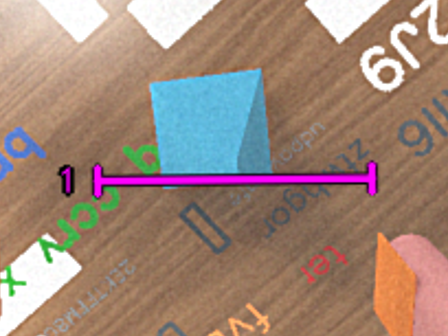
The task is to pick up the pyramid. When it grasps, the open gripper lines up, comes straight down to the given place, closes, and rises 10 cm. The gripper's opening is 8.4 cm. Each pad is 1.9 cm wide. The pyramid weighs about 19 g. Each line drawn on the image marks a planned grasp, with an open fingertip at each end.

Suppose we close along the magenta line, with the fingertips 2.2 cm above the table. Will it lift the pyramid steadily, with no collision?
Yes.
